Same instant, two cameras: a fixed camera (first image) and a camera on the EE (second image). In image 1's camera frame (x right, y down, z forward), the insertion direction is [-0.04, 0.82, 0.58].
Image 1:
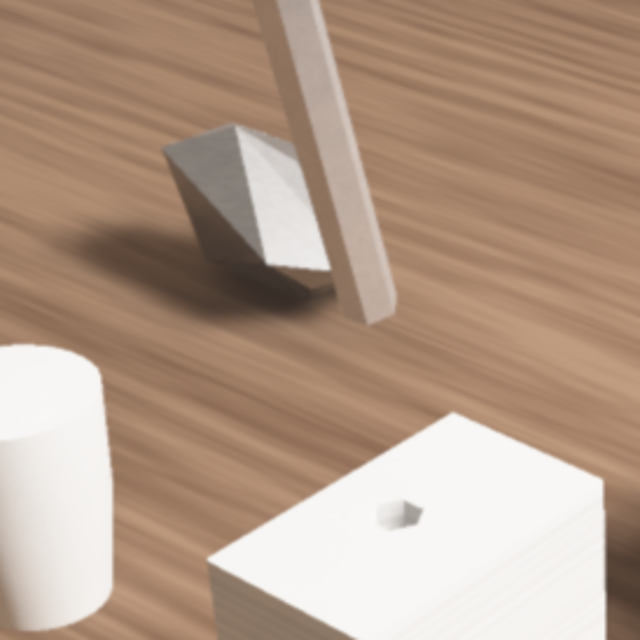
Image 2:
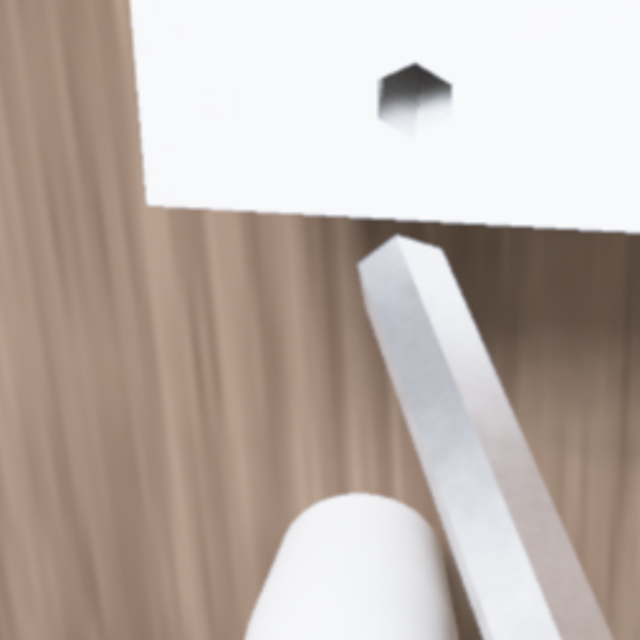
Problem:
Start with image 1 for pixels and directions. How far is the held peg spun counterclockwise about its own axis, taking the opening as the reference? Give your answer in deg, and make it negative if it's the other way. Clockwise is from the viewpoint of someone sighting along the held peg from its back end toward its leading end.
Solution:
8

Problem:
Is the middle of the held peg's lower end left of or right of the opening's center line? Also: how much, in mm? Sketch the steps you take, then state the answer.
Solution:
Leading end at (370, 306), opening at (396, 514)
Gap along the axis ≈ 34.0 mm
Pushed straight in, it lands at (386, 511)
Its miss has a component of 9.2 px left
Scale that way ≈ 7.0 px/mm
Offset = 9.2 / 7.0 = 1.3 mm
Final answer: Left, 1.3 mm

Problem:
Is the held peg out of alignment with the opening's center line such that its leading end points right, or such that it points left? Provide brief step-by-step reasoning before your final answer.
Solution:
Leading end at (370, 306)
30 mm back along its center line: (320, 125)
If it were straight, that would be at (354, 103)
The difference has a component of 35.2 px left
At about 7.94 px/mm, that's 35.2 / 7.94 = 4.4 mm
Its back end leans asin(4.4 / 30) = 8° that way, so its leading end points right
Final answer: Right

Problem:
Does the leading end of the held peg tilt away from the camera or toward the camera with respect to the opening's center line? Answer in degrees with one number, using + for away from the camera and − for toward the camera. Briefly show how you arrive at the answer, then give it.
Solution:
If it were straight, the held peg would be seen about 61° from end-on
It's seen about 52° from end-on
Its back end leans 61 - 52 = 9° toward the camera, so its leading end points away from the camera
Final answer: 9

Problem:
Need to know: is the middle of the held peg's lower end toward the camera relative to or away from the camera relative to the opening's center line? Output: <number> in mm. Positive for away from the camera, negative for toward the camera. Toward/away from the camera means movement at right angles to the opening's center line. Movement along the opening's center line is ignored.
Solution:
1.0
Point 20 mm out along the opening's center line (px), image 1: (387, 397)
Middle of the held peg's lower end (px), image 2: (403, 278)
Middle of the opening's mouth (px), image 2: (415, 101)
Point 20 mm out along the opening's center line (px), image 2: (406, 188)
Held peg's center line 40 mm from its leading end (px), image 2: (509, 545)
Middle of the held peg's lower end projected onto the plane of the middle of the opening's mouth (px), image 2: (417, 117)
